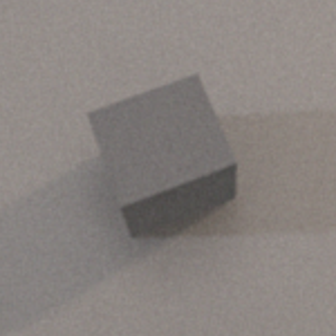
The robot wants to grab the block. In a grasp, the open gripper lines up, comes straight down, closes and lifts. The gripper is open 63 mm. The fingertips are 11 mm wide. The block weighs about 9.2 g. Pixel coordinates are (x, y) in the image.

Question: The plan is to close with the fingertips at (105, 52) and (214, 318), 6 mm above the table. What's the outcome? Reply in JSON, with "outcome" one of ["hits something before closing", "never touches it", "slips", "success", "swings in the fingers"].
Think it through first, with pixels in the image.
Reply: Way in: clear.
The fingers overlap it by 15 mm from their tips.
Width at the pads: 19 mm
Once gripped, the pads press on it head-on.
Weight: about 9.2 g
Center of mass: (164, 157), 3 mm horizontally from the middle of where it's gripped
The pads can hold that.
Answer: {"outcome": "success"}
